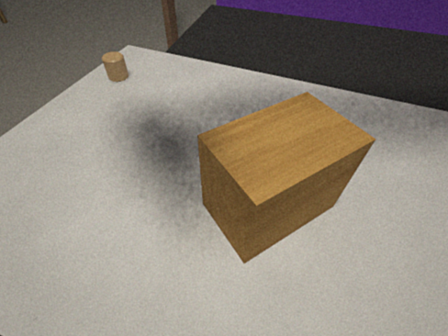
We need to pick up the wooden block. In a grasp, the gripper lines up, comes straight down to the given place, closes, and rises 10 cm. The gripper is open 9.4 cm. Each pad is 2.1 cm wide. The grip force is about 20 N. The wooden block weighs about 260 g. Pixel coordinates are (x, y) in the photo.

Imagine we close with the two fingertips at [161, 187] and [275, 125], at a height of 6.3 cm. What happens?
A finger hits the wooden block on the way in.
